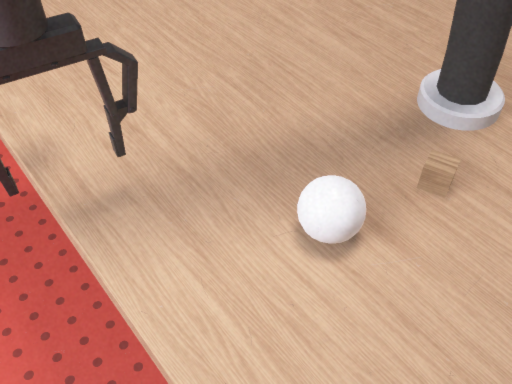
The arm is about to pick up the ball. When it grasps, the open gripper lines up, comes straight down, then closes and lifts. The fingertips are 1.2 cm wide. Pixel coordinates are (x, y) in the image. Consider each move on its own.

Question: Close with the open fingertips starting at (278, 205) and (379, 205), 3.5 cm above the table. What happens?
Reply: It's held firmly, and lifts cleanly.

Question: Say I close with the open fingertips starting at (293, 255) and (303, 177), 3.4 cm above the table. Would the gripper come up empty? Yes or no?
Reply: Yes

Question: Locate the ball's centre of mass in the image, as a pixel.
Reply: (331, 209)

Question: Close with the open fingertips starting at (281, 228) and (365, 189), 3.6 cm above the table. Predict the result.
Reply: It's held firmly, and lifts cleanly.

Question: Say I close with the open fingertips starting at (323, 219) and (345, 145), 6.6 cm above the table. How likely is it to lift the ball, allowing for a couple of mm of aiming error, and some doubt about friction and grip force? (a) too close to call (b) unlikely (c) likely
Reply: b

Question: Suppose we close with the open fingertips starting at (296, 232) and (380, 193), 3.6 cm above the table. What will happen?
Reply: It's held firmly, and lifts cleanly.

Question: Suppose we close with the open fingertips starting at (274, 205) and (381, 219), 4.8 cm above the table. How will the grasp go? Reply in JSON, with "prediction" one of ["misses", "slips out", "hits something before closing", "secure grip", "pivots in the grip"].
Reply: {"prediction": "slips out"}

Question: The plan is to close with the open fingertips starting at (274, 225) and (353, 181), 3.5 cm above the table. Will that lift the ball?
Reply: Yes.
